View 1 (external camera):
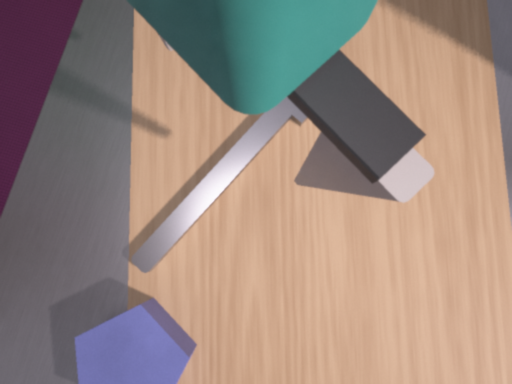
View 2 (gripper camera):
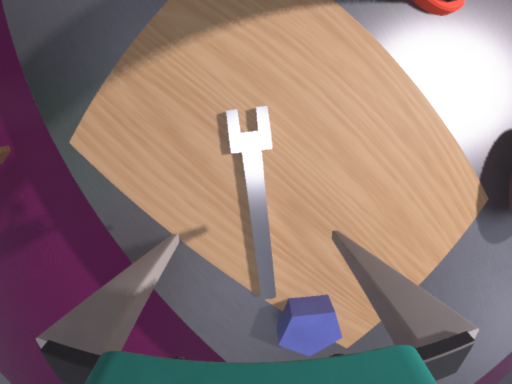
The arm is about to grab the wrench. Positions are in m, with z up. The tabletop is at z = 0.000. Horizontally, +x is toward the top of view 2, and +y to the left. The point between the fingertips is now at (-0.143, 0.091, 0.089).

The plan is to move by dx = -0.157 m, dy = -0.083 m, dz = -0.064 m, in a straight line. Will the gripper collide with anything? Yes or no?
Yes

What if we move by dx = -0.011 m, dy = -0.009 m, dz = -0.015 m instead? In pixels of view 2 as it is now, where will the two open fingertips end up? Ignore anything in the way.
(198, 244) and (336, 240)

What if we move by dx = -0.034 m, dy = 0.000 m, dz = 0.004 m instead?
(183, 287) and (327, 284)

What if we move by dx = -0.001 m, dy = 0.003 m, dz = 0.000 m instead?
(174, 239) and (327, 236)

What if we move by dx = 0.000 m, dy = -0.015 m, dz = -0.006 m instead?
(204, 234) and (350, 230)

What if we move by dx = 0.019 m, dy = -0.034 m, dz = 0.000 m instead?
(234, 208) and (385, 203)

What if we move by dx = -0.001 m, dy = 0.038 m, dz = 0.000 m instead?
(124, 236) and (269, 237)

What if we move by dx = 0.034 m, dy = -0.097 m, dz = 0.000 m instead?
(343, 182) and (459, 181)
